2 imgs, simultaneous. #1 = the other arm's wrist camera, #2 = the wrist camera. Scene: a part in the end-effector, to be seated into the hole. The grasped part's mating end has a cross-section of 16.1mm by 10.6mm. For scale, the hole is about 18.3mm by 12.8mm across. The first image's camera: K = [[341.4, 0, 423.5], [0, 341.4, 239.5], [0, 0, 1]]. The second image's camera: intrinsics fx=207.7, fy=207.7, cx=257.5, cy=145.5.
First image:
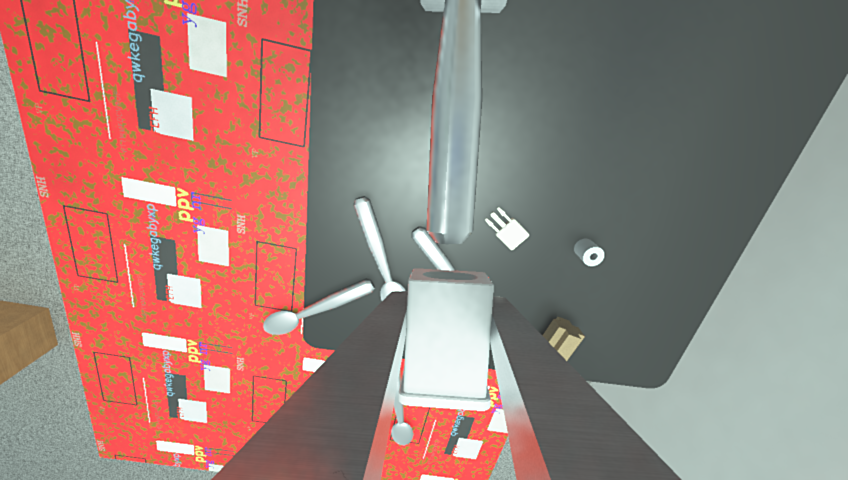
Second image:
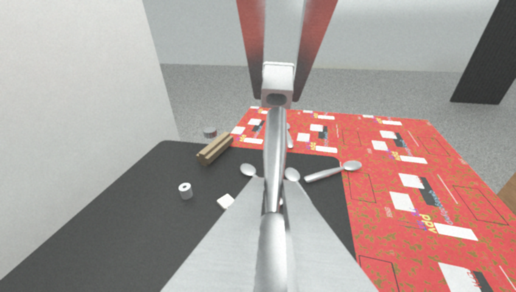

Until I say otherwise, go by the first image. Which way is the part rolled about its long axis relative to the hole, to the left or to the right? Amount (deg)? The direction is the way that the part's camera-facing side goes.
23° right
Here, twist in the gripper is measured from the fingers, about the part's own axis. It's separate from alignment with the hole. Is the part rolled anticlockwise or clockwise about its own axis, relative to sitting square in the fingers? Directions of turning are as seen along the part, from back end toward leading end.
anticlockwise
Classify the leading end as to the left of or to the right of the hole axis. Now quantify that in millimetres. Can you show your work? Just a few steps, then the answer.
Leading end at (449, 242), hole at (450, 275)
Gap along the axis ≈ 10.9 mm
Pushed straight in, it lands at (447, 274)
Its miss has a component of 2.7 px to the left
Scale that way ≈ 2.99 px/mm
Offset = 2.7 / 2.99 = 0.9 mm
Answer: 0.9 mm left
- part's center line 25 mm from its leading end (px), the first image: (453, 166)
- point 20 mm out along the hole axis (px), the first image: (453, 215)
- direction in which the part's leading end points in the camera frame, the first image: [-0.04, 0.98, 0.19]
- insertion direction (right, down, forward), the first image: [-0.05, 0.99, 0.09]
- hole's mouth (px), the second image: (276, 99)
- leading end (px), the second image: (276, 110)
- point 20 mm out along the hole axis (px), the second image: (275, 115)
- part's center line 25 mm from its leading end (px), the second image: (275, 130)
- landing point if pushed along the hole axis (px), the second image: (277, 101)
